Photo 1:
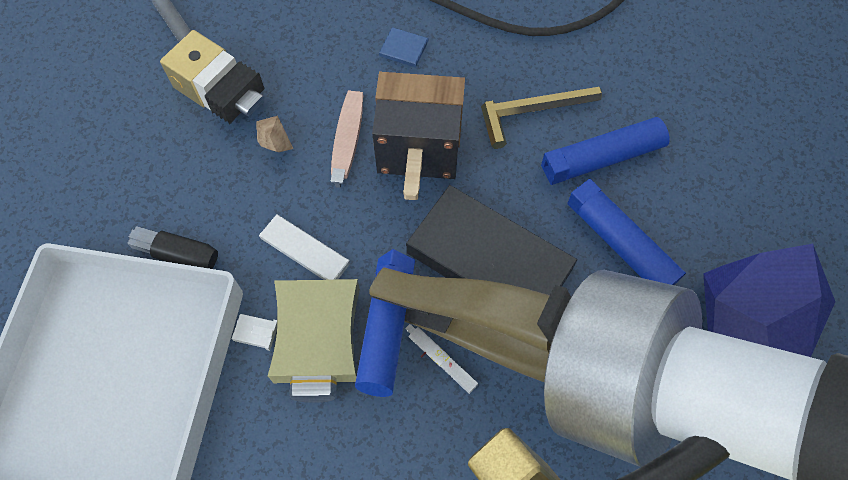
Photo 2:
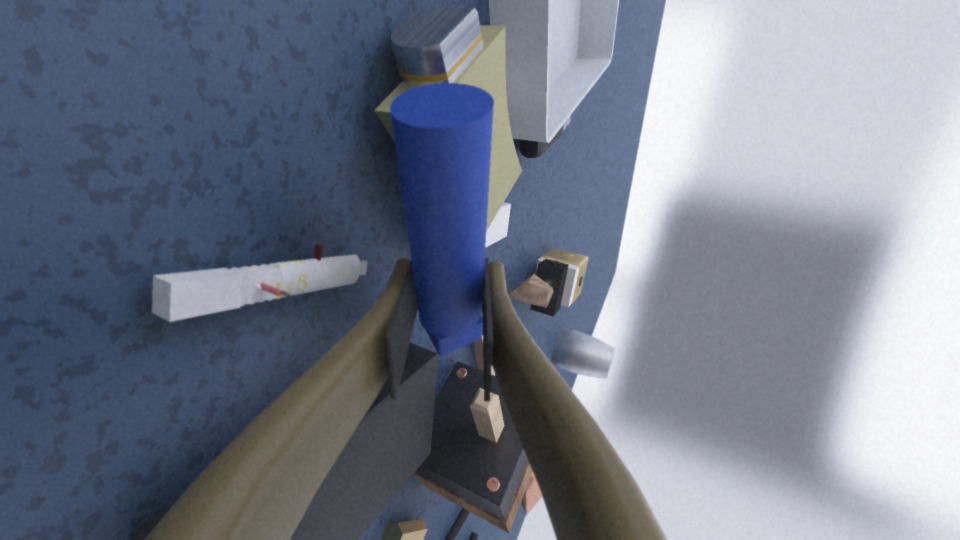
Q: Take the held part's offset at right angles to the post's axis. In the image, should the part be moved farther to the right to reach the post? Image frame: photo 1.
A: Yes
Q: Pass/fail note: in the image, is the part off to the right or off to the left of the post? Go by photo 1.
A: Off to the left
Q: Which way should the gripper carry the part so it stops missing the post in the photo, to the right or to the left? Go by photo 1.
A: It should carry it to the right.
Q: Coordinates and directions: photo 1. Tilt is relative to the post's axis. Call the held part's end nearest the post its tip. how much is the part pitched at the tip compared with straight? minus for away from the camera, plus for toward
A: -8.5°
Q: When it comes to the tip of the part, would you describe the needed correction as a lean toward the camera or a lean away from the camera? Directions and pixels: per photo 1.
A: Toward
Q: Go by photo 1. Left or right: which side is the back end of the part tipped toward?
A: Left
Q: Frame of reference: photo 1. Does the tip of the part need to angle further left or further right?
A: Further left
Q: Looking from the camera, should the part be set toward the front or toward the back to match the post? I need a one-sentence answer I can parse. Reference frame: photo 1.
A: It should be set toward the front.
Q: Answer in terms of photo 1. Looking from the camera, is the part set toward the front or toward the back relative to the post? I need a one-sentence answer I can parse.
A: It is set toward the back.
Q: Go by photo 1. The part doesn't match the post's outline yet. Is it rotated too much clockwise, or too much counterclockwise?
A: It's rotated too much clockwise.
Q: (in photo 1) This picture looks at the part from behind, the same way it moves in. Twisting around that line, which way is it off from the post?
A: Clockwise.
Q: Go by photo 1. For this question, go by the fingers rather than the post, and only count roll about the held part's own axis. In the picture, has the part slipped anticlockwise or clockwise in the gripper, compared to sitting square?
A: anticlockwise
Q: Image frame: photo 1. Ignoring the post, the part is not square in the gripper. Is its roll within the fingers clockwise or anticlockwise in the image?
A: Anticlockwise
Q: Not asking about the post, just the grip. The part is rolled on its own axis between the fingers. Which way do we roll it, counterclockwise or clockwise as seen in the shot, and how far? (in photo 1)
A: Clockwise, 28.4°
